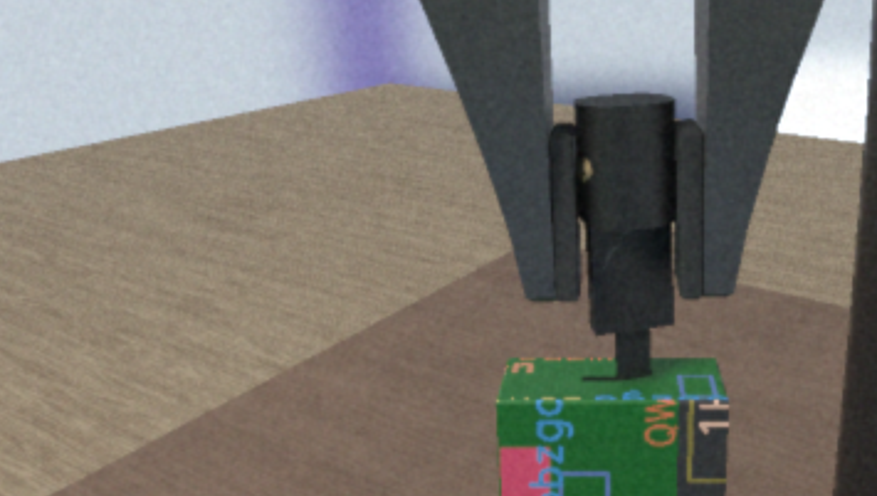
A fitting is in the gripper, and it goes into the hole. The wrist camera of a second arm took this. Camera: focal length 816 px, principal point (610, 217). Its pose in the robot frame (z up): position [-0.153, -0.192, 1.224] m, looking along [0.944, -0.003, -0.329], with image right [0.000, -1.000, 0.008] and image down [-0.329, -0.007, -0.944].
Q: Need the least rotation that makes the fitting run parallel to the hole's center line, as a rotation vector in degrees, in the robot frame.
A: [2, 0, 0]
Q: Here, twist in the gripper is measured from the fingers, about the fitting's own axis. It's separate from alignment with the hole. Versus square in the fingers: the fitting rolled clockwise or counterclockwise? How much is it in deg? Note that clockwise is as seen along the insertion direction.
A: Hard to tell from this view: probably between 1° clockwise and 32° counterclockwise. A closer look or another angle would help.
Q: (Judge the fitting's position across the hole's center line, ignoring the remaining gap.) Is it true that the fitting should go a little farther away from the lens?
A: Yes
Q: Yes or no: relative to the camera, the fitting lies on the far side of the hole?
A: No
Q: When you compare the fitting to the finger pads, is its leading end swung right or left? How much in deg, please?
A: Right, 1°
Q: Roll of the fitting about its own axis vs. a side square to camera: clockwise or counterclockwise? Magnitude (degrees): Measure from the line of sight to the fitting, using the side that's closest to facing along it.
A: Can't tell exactly from this view: probably between 5° counterclockwise and 38° counterclockwise. I'd look again from closer, or from another side.
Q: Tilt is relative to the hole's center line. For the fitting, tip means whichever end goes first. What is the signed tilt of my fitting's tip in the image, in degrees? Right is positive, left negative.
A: 2°
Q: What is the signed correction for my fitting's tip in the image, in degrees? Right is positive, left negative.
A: -2°
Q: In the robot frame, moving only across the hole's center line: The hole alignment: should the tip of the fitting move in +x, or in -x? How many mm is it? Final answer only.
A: +x, 1.1 mm
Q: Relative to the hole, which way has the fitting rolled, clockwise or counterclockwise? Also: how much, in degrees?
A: Hard to tell from this view: somewhere between 2° clockwise and 31° counterclockwise. I'd look again from closer, or from another side.
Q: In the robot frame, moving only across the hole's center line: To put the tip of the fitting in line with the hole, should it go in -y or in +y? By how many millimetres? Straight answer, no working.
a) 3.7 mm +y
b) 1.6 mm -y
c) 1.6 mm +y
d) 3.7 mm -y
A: a
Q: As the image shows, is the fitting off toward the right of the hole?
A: Yes
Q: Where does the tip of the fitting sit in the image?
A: (634, 377)
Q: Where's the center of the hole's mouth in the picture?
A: (601, 378)
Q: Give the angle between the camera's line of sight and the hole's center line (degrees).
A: 63°
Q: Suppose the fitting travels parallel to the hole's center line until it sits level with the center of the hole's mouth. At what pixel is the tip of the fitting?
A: (634, 382)
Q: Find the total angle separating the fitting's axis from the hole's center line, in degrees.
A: 2°
